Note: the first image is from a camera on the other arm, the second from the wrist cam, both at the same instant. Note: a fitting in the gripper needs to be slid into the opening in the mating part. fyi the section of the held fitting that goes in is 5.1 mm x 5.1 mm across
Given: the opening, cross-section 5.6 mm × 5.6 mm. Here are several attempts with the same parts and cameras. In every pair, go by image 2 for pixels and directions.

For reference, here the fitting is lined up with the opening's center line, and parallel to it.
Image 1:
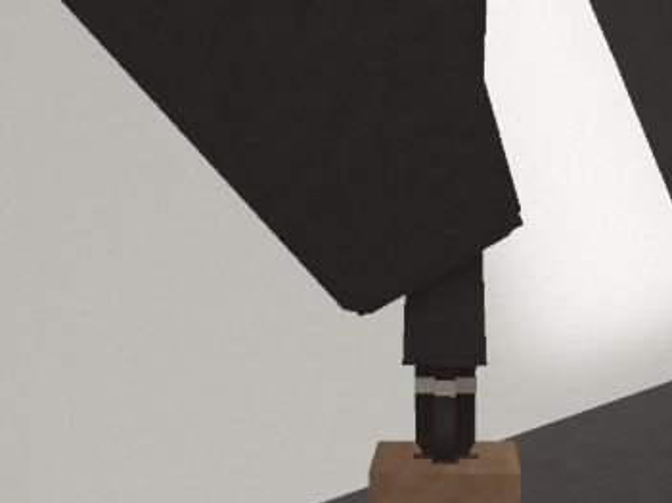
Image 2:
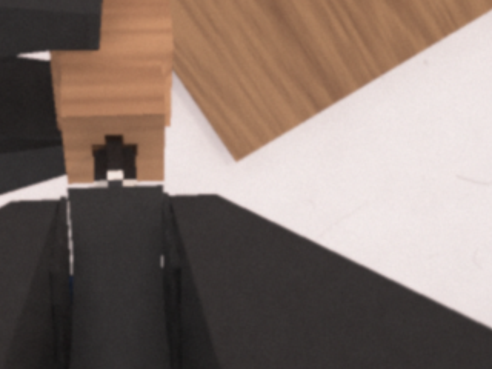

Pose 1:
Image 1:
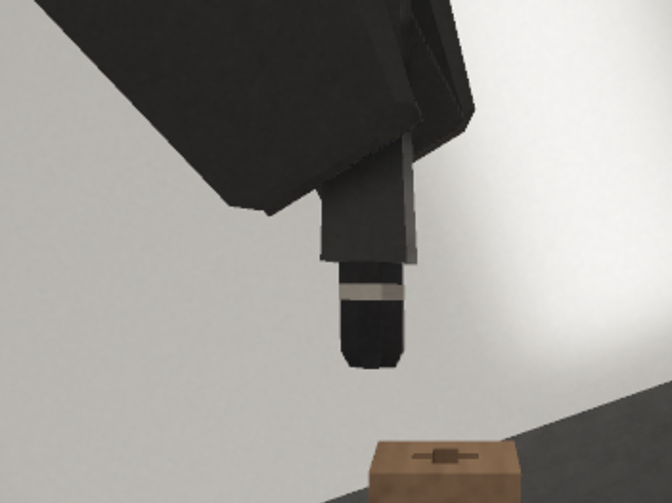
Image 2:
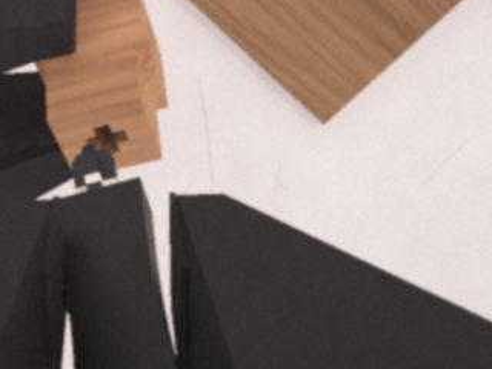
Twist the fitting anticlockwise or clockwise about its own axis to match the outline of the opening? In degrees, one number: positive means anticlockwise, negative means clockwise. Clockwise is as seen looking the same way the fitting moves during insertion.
2
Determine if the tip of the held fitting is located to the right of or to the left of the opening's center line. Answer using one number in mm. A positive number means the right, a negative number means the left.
-2
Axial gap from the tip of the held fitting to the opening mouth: 8 mm

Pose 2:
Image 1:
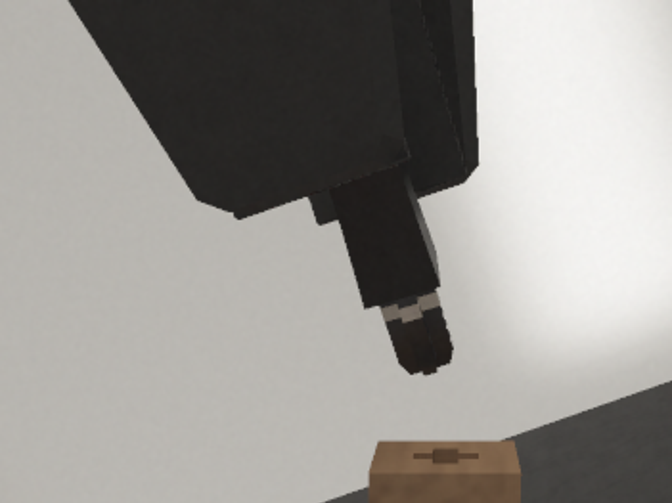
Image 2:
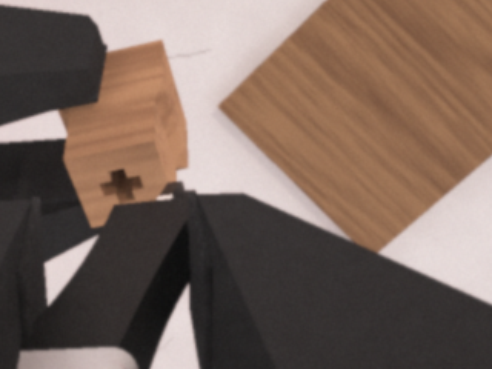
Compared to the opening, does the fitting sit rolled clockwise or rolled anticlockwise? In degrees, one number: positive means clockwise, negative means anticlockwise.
-1
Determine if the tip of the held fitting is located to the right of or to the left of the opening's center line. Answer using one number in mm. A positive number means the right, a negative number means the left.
8
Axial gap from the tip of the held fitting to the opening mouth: 6 mm

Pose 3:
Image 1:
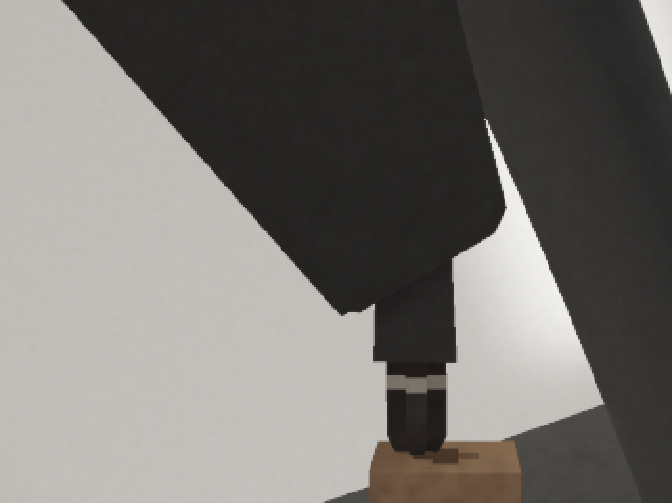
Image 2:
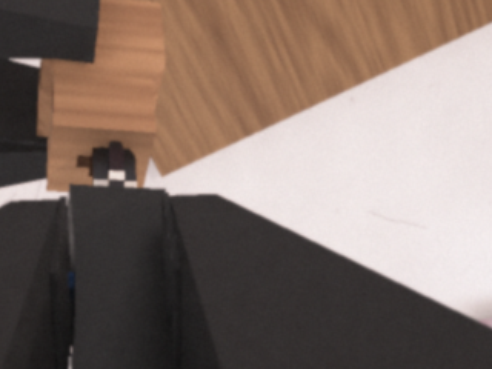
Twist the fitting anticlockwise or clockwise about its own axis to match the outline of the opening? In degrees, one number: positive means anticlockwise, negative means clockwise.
-1
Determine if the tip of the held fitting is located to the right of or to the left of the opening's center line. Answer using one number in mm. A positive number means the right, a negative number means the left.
2
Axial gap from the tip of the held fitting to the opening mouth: 0 mm

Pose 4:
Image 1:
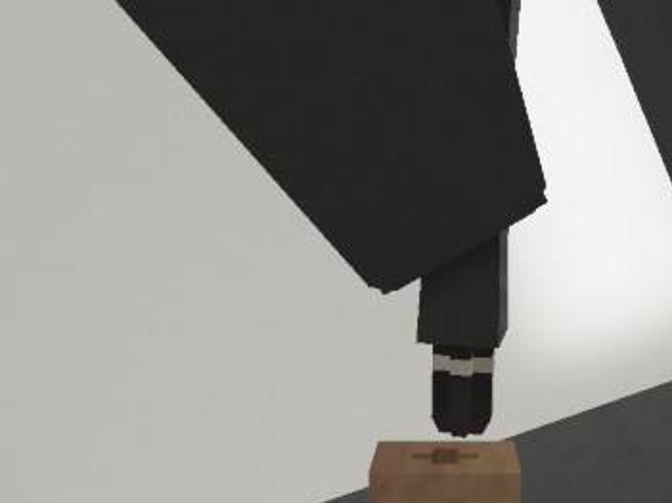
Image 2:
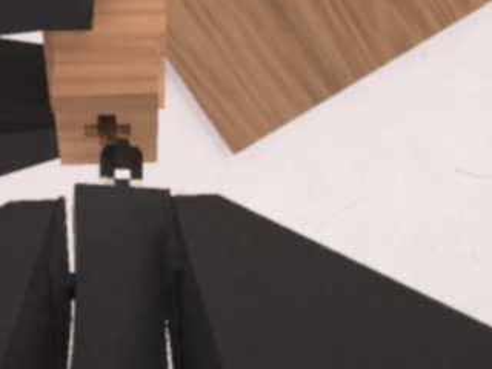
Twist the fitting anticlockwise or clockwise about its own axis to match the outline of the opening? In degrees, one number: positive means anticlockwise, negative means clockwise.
6
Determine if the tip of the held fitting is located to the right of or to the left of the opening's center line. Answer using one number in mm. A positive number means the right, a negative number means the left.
2
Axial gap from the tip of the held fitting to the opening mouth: 2 mm

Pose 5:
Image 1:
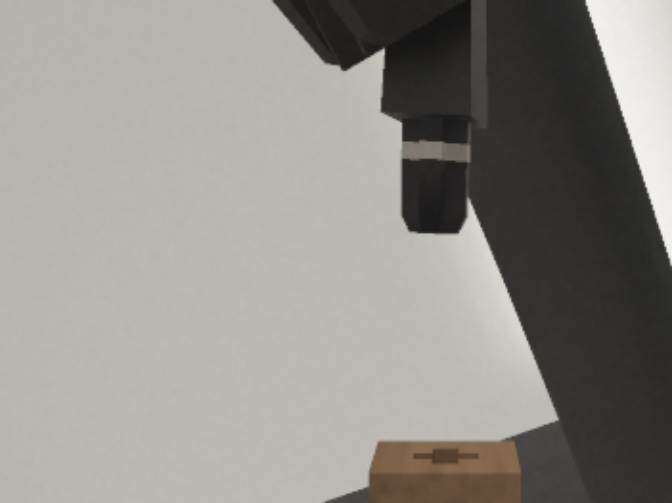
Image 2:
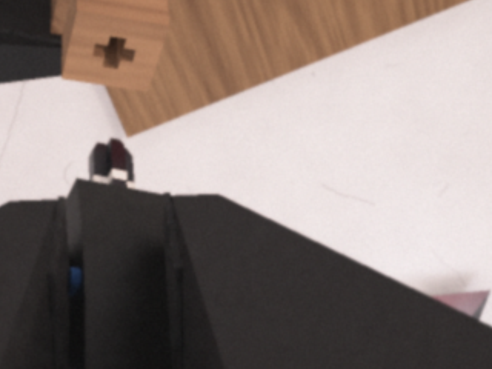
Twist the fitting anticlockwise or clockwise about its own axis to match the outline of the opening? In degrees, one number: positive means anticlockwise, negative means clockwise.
8
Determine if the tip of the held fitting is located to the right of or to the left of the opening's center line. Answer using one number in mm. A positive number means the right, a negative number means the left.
-1
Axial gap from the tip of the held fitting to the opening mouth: 18 mm
